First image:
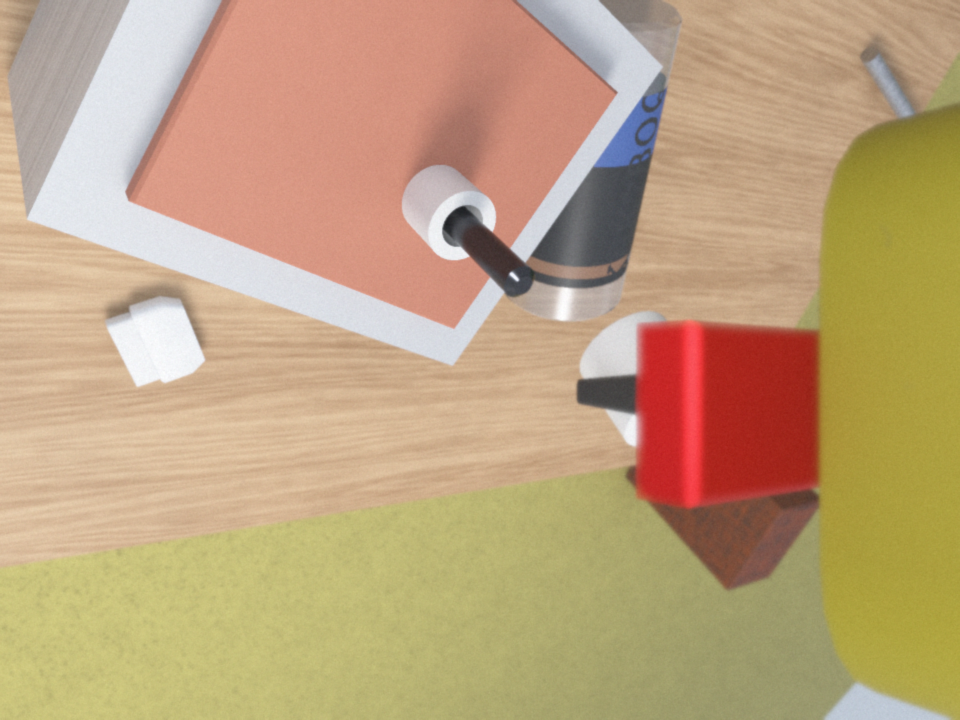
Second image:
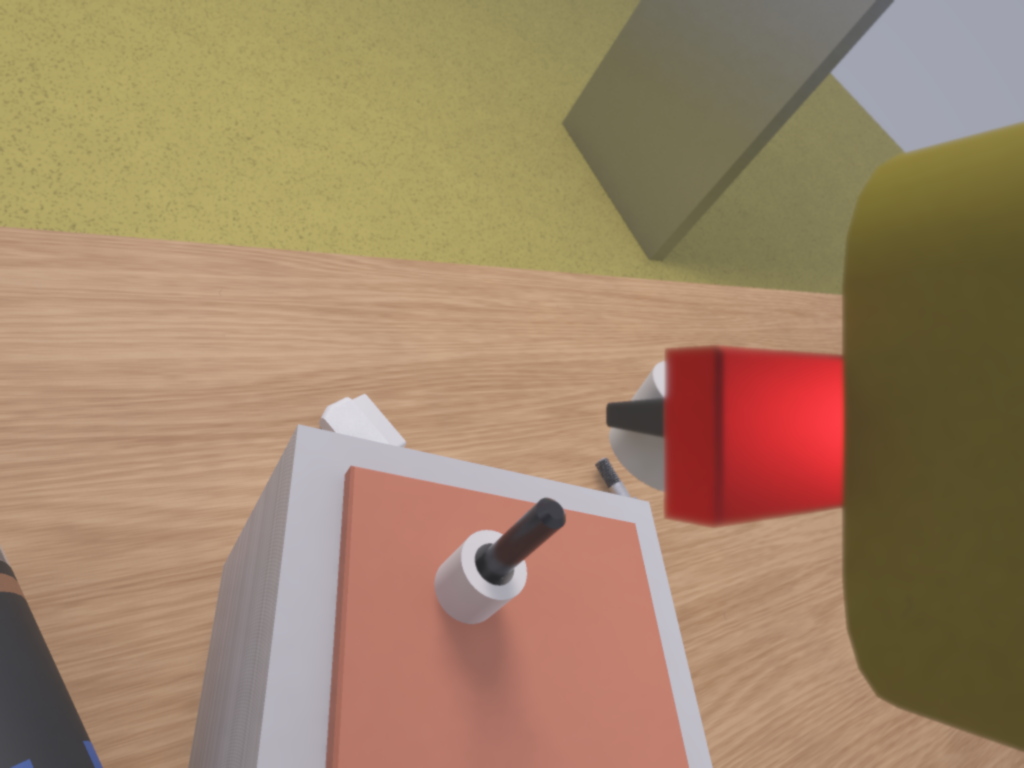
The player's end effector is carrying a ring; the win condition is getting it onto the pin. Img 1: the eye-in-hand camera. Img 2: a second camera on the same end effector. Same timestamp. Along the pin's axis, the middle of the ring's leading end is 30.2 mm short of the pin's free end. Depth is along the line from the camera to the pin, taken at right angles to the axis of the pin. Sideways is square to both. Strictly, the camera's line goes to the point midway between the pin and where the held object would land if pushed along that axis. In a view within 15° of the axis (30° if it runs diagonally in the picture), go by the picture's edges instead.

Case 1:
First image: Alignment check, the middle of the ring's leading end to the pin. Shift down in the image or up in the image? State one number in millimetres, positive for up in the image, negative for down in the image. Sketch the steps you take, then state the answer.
Leading end at (622, 347), pin at (523, 285)
Gap along the axis ≈ 30.2 mm
Pushed straight on, it lands at (533, 264)
Its miss has a component of 22.4 px up in the image
Scale that way ≈ 4.9 px/mm
Offset = 22.4 / 4.9 = 4.6 mm
Answer: -4.6
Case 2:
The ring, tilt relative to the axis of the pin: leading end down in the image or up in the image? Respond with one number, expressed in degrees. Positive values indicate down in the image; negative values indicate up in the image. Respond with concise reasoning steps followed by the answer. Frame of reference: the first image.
Leading end at (622, 347)
10 mm back along its center line: (653, 388)
If it were straight, that would be at (658, 380)
The difference has a component of 9.5 px down in the image
At about 6.0 px/mm, that's 9.5 / 6.0 = 1.6 mm
Its tail end leans asin(1.6 / 10) = 9° that way, so its leading end points up in the image
Answer: -9
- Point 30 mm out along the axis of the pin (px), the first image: (609, 369)
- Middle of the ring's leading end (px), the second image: (651, 456)
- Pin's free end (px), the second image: (555, 509)
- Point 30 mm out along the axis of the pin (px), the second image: (640, 433)
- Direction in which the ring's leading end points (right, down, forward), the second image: [-0.41, 0.72, 0.56]
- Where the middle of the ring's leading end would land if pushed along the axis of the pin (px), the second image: (562, 531)
